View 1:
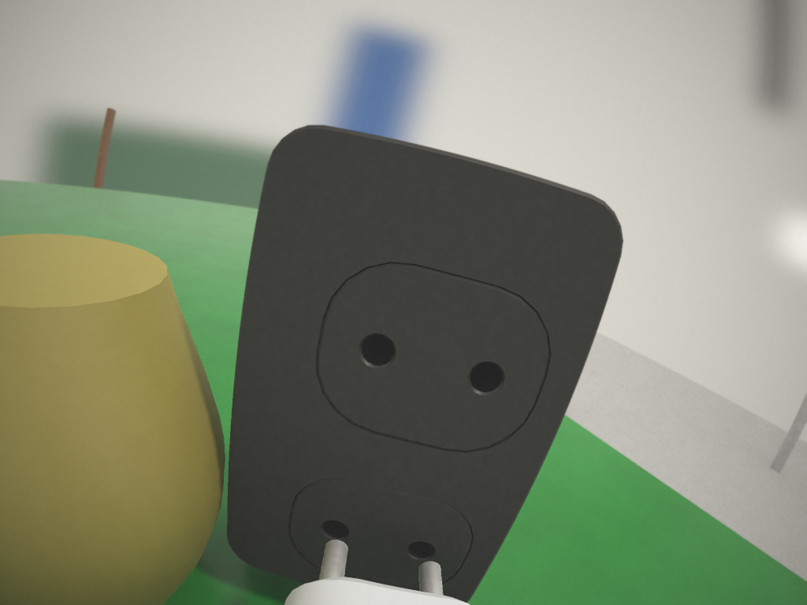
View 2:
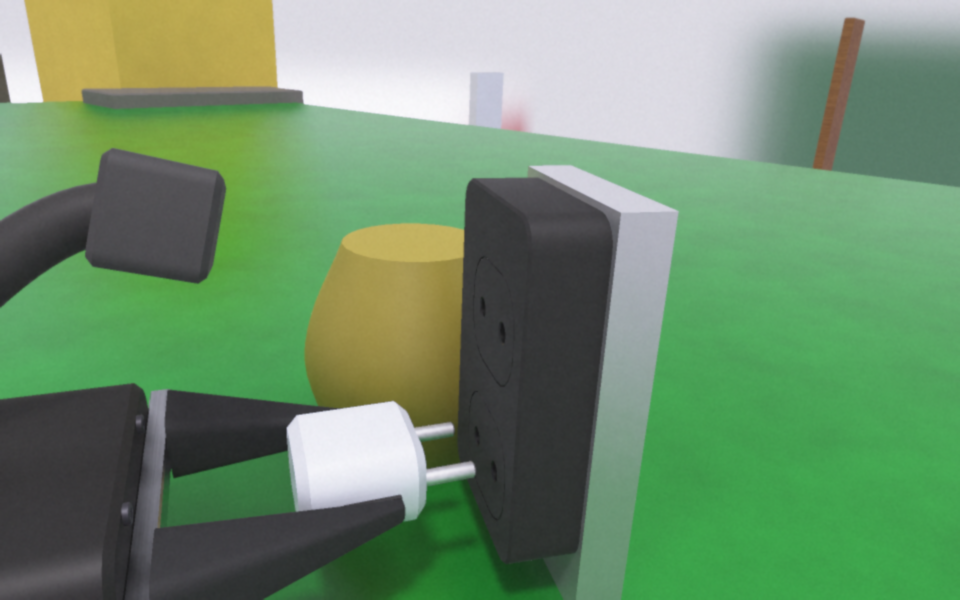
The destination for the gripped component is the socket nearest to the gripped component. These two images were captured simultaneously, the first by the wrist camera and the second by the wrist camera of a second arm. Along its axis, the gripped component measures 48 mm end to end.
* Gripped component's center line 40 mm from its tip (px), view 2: (324, 472)

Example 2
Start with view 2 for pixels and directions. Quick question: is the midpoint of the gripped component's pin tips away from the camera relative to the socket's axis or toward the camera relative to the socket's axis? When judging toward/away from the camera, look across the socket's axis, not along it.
Toward

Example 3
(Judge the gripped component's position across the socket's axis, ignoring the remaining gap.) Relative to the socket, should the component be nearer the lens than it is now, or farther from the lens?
Farther
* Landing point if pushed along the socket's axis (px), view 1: (388, 532)
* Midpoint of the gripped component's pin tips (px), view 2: (463, 448)

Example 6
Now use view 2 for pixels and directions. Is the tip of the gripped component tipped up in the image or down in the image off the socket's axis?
Up

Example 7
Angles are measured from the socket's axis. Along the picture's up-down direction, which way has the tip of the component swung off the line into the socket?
Upward
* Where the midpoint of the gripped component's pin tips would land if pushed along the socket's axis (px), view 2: (486, 445)

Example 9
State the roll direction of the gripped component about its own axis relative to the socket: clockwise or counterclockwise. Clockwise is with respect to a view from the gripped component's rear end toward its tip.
Clockwise
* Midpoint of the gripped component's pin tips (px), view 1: (384, 557)
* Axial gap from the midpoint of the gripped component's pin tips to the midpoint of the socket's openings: 7.3 mm
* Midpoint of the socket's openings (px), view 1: (378, 541)
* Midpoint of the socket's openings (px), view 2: (485, 453)

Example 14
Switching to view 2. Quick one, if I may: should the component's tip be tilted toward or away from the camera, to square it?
Toward

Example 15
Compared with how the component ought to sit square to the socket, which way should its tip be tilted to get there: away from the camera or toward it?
Toward it
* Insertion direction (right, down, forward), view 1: [0.09, -0.23, 0.97]
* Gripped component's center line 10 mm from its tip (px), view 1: (382, 596)
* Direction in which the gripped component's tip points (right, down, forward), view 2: [0.94, -0.09, 0.33]
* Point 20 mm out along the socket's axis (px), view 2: (419, 460)

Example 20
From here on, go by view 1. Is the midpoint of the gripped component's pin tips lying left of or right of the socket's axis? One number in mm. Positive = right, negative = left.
1.8
